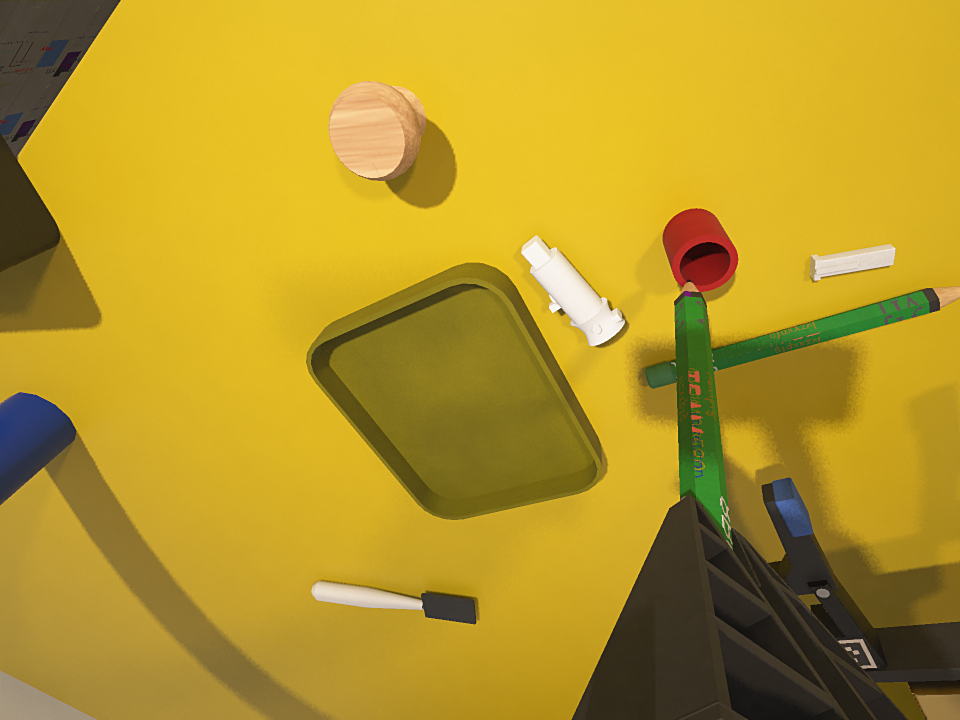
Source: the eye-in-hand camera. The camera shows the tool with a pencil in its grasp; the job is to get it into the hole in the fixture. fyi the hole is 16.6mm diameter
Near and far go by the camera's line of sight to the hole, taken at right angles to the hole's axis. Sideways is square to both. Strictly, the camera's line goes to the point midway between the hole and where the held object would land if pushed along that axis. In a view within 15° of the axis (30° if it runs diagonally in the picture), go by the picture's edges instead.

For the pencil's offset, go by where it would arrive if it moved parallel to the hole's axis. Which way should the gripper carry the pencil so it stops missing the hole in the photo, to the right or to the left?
It should carry it to the right.
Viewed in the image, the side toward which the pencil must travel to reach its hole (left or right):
Right
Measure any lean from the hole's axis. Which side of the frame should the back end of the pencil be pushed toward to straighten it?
Right
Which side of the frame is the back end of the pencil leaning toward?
Left
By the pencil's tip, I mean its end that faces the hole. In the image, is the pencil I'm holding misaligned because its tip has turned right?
Yes
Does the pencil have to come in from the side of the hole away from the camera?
Yes
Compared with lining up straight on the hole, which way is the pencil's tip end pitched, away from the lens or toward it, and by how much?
Toward the lens, 3°
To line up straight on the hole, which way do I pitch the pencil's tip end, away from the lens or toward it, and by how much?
Away from the lens, 3°
